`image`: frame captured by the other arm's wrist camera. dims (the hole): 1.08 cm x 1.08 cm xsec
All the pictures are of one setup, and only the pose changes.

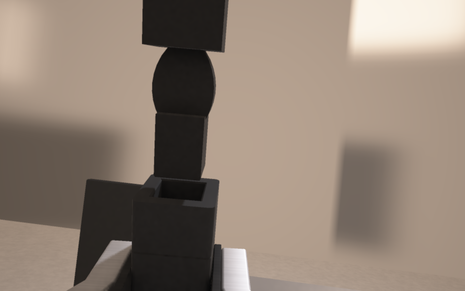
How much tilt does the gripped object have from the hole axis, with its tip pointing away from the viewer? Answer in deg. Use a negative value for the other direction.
0
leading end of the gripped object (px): (180, 171)
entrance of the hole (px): (180, 189)
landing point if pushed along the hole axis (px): (180, 189)

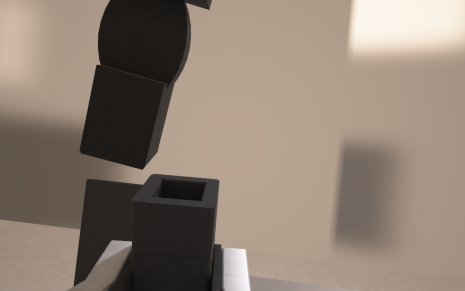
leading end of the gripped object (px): (121, 154)
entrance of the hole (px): (180, 189)
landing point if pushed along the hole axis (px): (121, 224)

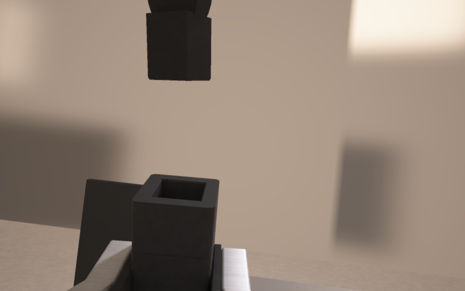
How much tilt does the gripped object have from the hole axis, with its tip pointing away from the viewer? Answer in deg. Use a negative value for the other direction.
-3
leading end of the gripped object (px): (180, 80)
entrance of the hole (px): (180, 189)
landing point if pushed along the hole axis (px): (175, 182)

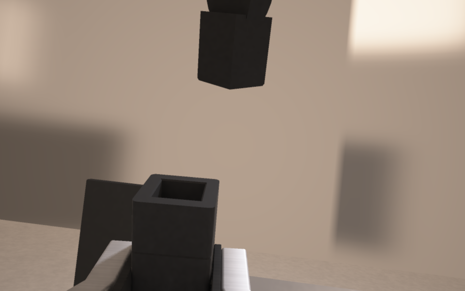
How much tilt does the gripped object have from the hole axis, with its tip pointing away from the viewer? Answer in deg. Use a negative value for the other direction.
7
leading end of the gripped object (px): (230, 83)
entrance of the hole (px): (180, 189)
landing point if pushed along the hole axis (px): (221, 193)

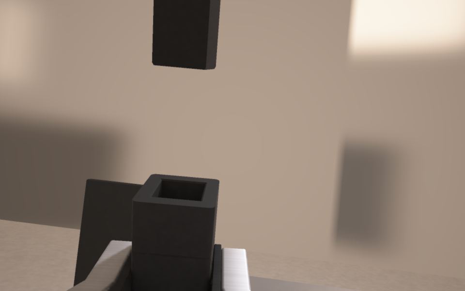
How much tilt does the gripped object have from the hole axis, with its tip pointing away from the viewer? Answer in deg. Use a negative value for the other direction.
0
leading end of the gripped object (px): (185, 67)
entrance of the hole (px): (180, 189)
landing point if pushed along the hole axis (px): (179, 198)

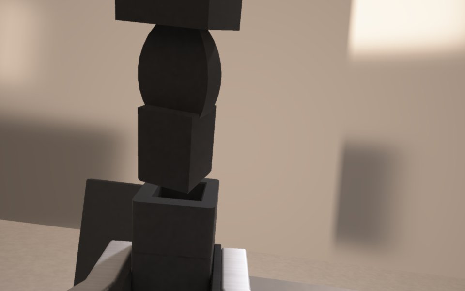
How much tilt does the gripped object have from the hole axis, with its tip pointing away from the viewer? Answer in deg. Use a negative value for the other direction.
6
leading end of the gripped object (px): (176, 176)
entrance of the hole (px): (180, 189)
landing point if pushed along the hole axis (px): (174, 213)

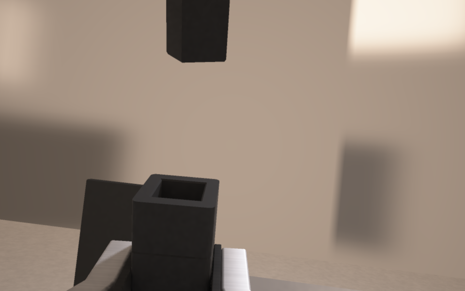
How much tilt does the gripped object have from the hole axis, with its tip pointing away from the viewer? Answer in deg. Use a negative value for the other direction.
10
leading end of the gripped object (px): (195, 57)
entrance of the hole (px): (180, 189)
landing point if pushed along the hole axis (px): (188, 183)

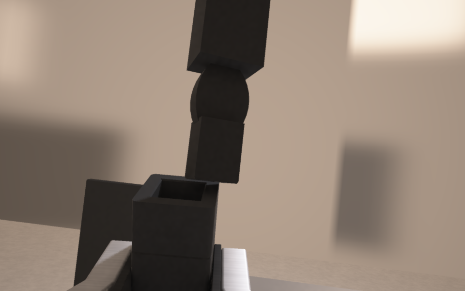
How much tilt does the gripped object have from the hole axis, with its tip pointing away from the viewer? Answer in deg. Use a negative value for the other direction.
-21
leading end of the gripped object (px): (210, 181)
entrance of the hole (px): (180, 189)
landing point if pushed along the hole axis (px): (209, 191)
